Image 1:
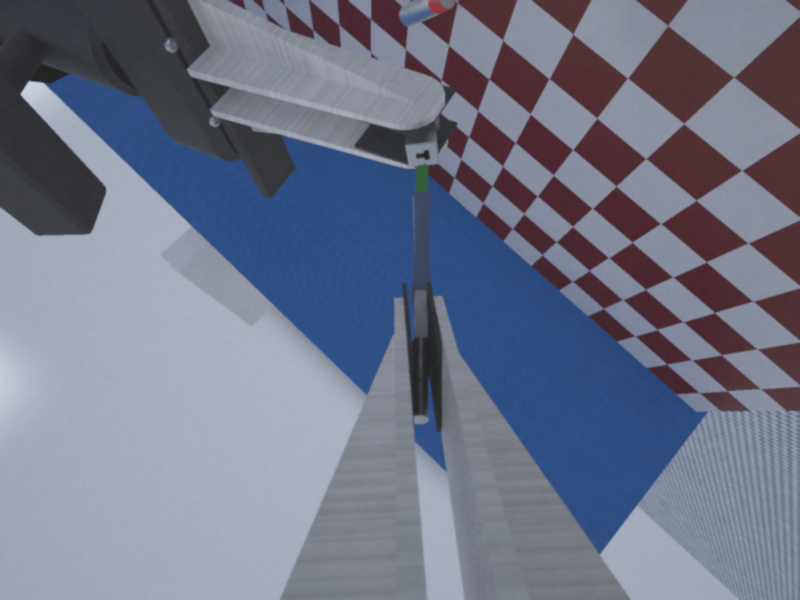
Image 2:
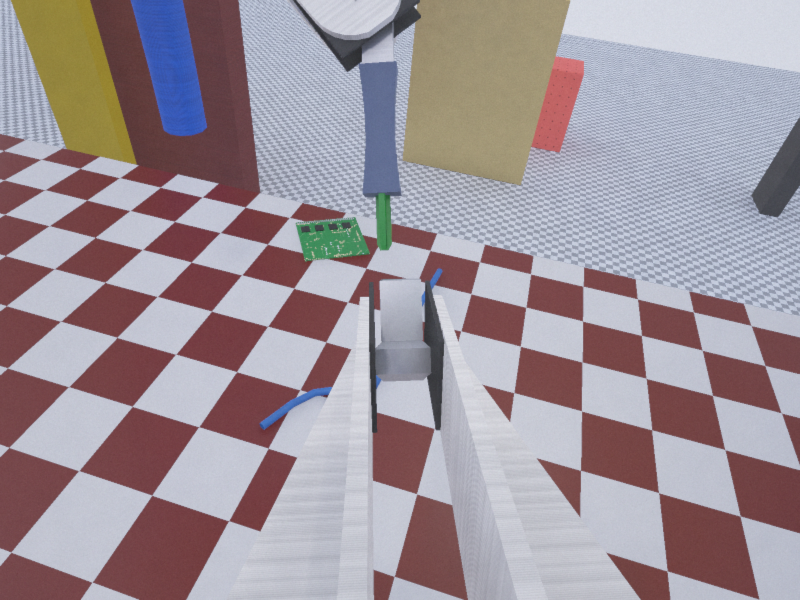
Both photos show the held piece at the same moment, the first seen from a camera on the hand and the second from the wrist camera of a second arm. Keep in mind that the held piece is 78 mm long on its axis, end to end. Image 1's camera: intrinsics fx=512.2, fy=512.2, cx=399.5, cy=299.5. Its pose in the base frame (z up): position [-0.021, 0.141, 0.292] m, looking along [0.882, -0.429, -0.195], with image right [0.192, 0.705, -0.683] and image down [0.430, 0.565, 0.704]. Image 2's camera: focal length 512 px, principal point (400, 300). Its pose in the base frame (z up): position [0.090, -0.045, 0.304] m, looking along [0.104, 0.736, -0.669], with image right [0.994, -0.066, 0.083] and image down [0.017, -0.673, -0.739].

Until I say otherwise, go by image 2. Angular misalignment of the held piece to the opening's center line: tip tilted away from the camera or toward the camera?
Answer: away
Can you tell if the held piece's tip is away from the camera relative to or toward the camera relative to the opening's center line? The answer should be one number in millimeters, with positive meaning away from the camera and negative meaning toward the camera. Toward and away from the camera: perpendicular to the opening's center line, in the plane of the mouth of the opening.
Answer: -0.5
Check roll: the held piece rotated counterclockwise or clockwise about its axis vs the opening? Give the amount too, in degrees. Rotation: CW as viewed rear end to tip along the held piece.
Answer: clockwise, 8°
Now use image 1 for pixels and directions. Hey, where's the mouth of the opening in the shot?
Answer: (422, 155)
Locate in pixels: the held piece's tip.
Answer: (422, 165)
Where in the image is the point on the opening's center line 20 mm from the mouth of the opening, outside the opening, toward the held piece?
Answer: (427, 205)
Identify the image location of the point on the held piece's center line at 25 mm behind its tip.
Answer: (421, 233)
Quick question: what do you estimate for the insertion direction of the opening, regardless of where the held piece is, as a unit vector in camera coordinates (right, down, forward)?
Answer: [-0.04, -0.88, 0.48]
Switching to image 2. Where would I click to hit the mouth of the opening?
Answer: (399, 280)
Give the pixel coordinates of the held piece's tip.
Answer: (384, 250)
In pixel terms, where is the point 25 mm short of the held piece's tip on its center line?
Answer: (381, 148)
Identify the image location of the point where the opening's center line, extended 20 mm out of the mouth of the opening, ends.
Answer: (397, 201)
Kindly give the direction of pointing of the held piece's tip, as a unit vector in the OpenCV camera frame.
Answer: [0.03, 1.00, -0.01]
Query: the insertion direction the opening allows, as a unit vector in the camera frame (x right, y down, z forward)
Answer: [0.03, 1.00, -0.08]
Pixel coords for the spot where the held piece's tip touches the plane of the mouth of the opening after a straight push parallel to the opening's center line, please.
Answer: (384, 281)
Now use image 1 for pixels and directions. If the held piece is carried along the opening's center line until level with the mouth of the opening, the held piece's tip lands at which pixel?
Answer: (420, 147)
